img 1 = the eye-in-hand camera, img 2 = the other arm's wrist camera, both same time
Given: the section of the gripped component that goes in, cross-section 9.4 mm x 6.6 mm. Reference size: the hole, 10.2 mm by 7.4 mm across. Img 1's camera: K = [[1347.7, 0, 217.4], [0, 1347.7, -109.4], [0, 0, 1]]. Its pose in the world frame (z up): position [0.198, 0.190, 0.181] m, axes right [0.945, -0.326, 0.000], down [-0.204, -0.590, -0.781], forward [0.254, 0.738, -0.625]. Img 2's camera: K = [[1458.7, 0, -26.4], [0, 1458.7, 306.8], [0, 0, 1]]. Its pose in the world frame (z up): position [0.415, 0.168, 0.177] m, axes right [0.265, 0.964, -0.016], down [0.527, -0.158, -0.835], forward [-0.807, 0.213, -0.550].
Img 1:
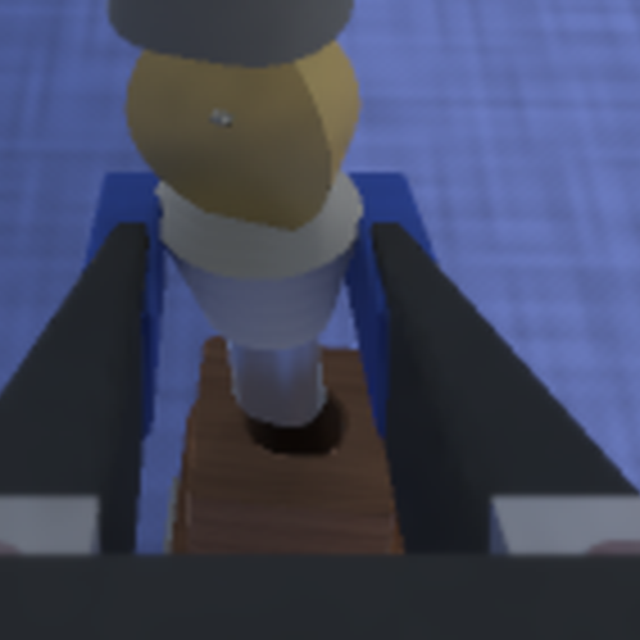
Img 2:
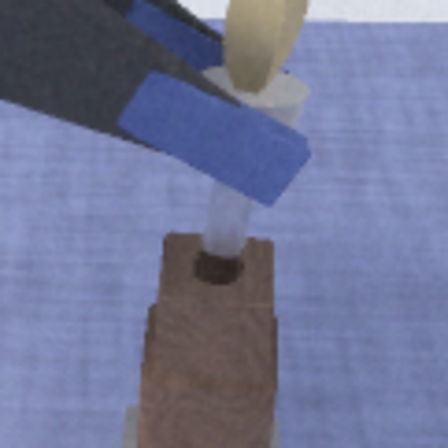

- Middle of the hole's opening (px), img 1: (295, 419)
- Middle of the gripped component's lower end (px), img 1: (279, 397)
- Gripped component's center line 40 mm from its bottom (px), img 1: (242, 105)
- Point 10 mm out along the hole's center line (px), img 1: (299, 365)
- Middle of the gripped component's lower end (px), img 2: (222, 245)
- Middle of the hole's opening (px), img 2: (217, 266)
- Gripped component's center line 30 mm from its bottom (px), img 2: (256, 69)
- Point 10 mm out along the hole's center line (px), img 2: (222, 213)
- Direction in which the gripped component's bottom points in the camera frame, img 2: [-0.10, 0.88, 0.46]
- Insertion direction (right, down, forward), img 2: [0.02, 0.83, 0.55]
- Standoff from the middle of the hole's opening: 3 mm
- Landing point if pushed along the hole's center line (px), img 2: (221, 261)
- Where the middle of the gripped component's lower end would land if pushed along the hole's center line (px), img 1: (278, 412)
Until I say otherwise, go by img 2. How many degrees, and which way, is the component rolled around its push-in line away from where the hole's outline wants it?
15° clockwise.
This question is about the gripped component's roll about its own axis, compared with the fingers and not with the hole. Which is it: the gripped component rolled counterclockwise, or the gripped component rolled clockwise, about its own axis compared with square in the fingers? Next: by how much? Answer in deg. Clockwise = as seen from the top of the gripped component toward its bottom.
Clockwise, 21°
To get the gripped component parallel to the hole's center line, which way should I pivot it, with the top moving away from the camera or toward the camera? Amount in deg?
Toward, 7°
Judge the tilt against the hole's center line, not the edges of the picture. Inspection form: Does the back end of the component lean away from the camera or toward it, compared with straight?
The back end leans 7° away from the camera.
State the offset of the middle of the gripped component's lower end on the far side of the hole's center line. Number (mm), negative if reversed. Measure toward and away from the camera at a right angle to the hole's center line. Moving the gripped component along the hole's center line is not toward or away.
2
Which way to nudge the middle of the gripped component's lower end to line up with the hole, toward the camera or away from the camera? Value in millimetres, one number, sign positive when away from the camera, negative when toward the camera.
-2
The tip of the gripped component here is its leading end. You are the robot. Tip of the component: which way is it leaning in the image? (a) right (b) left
b
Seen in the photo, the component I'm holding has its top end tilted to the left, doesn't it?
No
